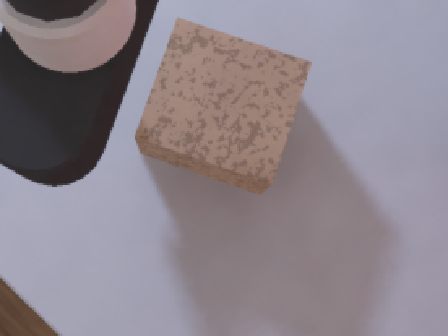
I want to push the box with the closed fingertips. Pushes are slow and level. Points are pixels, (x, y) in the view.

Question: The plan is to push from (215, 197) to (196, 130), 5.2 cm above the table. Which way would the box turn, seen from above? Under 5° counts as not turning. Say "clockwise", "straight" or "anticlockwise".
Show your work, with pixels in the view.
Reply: In the view, it goes mostly up.
The center of mass is at (220, 110).
The push's line passes left of the center of mass.
Pushing up, left of the center of mass, turns it clockwise.
Answer: clockwise
